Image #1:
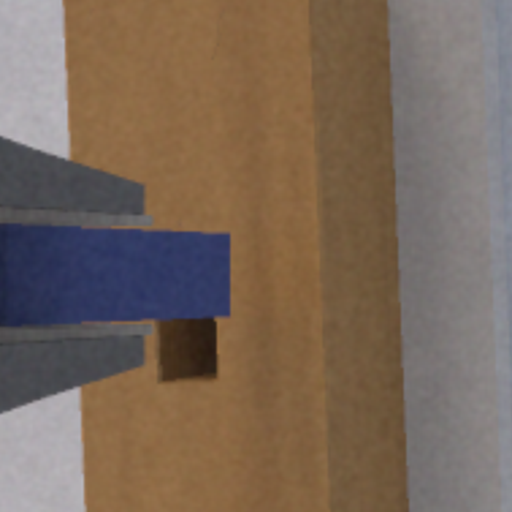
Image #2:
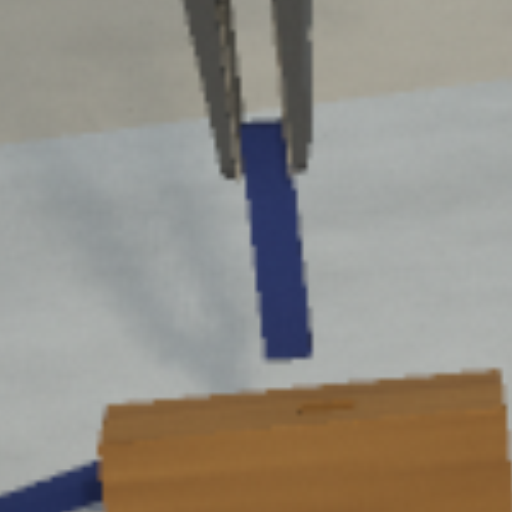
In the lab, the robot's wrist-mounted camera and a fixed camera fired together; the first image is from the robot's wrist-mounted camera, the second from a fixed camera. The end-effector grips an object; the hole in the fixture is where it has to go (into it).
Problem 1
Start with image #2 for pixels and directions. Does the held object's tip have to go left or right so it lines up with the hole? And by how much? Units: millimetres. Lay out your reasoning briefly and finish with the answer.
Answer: Tip at (289,357), hole at (327,406)
Gap along the axis ≈ 6.7 mm
Pushed straight in, it lands at (293,400)
Its miss has a component of 33.5 px left
Scale that way ≈ 6.71 px/mm
Offset = 33.5 / 6.71 = 5.0 mm
Final answer: 5.0 mm right
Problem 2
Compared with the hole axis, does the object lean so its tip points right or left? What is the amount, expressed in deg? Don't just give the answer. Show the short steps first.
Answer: Tip at (289,357)
30 mm back along its center line: (267,163)
If it were straight, that would be at (270,162)
The difference has a component of 3.0 px left
At about 6.78 px/mm, that's 3.0 / 6.78 = 0.4 mm
Its back end leans asin(0.4 / 30) = 1° that way, so its tip points right
Final answer: 1° right
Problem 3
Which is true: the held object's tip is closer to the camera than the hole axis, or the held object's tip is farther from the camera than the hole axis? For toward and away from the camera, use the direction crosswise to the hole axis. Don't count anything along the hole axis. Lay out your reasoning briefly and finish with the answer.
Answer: Image #2: tip at (289,357), hole at (327,406)
Image #1: tip at (209,275), hole at (186,334)
Let g be the gap along the axis, d the offset away from image #2's camera, and s the offset to the right in image #2
s ≈ -5.0 mm
In image #2 it looks 7.9 mm out along the axis: 0.96 g + 0.27 d = 7.9
In image #1 it looks -2.2 mm out along the axis: 0.4 g - 0.92 d + 0.02 s = -2.2
Solving: g = 6.8 mm, d = 5.2 mm
Final answer: farther
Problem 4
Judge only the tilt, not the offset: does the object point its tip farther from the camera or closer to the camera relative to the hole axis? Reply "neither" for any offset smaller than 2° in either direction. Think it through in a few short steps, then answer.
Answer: If it were straight, the object would be seen about 75° from end-on
It's seen about 74° from end-on
Its back end leans 75 - 74 = 1° closer to the camera, so its tip points farther from the camera
Final answer: neither
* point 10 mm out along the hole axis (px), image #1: (134,339)
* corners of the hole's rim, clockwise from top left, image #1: (156,290), (213,288), (217,379), (160,381)
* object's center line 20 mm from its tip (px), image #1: (92,275)
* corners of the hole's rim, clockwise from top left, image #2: (300,403), (354,399), (354,408), (300,413)
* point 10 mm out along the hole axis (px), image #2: (321,341)
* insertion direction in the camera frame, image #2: [0.07, 0.97, 0.21]
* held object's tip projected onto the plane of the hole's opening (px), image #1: (241,273)
